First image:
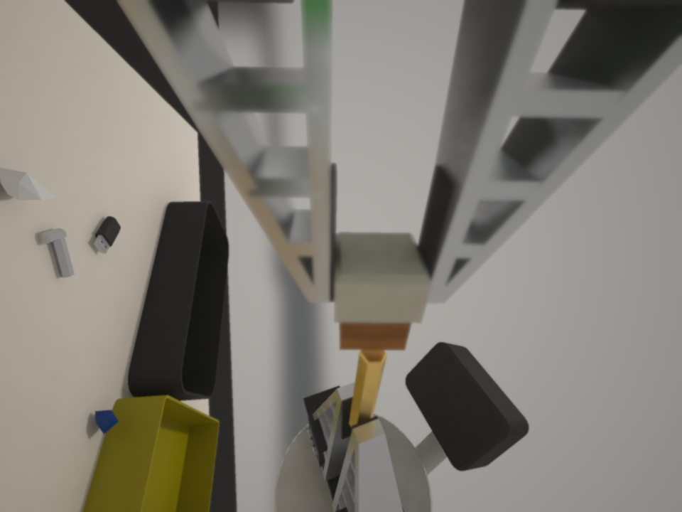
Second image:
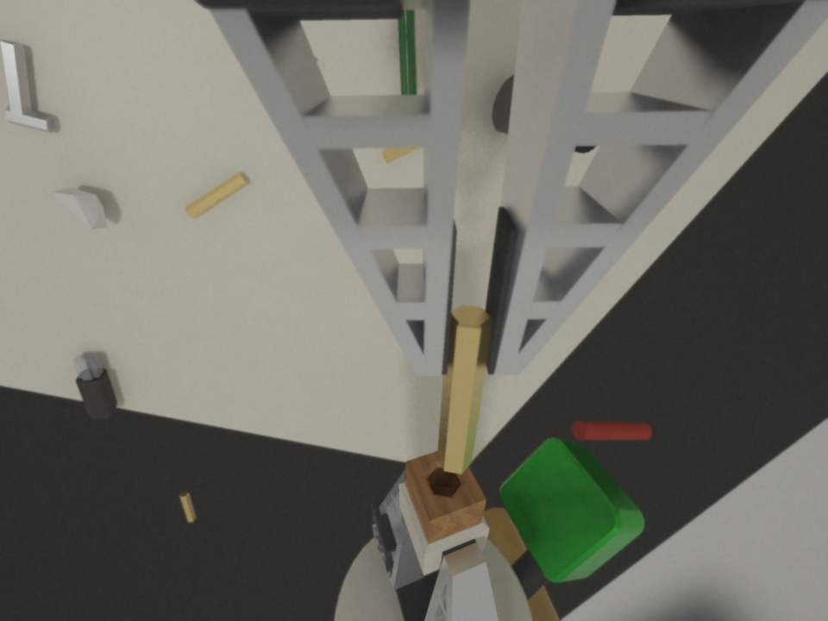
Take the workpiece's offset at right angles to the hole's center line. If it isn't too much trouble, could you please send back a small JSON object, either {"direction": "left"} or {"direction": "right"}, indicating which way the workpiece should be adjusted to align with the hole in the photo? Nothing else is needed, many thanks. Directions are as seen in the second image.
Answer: {"direction": "left"}
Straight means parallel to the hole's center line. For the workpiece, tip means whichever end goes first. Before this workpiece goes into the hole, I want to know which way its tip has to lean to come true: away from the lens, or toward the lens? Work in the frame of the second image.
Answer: Away from the lens
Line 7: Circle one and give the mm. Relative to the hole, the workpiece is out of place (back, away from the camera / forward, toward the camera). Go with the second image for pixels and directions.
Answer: Forward, toward the camera, 0.9 mm
